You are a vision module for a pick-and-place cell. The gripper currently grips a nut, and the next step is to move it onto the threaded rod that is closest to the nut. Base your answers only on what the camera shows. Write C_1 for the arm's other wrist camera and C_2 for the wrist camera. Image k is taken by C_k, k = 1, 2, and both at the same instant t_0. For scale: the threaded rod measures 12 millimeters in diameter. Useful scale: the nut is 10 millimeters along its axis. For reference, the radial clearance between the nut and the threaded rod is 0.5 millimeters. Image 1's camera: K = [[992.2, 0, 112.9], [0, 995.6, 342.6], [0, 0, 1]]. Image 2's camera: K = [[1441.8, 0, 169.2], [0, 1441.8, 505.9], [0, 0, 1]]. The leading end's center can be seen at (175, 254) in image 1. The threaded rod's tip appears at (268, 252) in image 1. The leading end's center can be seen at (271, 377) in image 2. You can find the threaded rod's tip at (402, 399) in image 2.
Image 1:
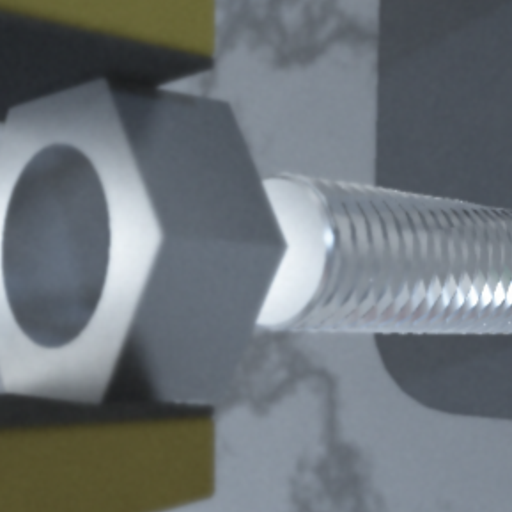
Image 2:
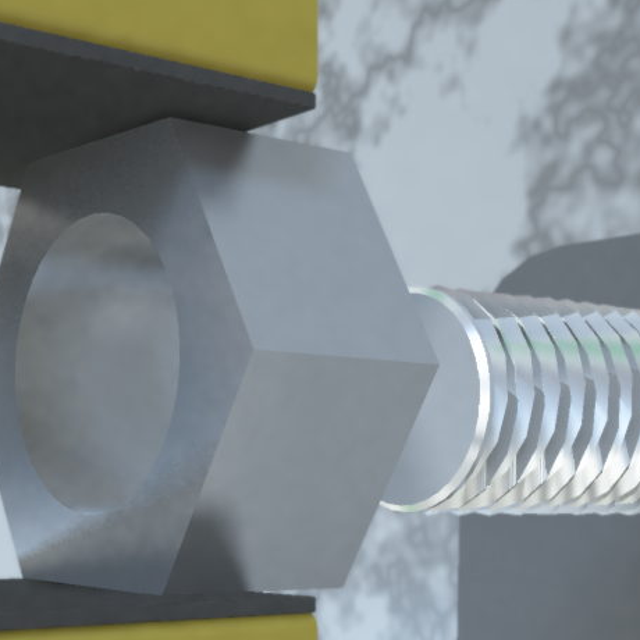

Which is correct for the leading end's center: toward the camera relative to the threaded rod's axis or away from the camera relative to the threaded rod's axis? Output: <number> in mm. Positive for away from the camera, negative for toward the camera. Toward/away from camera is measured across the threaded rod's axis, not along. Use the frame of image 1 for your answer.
0.4
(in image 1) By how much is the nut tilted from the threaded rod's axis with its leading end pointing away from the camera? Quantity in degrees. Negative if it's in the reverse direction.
-2
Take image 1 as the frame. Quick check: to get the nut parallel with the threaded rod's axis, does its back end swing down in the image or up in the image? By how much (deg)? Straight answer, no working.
0 deg
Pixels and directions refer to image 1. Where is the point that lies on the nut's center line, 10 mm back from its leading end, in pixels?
(54, 246)
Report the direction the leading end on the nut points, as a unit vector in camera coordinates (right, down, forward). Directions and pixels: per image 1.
[0.81, 0.00, 0.59]
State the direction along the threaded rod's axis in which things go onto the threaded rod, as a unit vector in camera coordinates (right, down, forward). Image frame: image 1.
[0.78, 0.00, 0.62]
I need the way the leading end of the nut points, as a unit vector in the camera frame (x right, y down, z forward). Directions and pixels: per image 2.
[0.81, 0.00, 0.59]
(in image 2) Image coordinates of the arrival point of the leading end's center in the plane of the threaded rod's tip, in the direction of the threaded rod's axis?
(409, 385)
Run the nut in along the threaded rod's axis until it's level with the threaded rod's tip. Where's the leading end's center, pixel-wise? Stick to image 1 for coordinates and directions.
(263, 261)
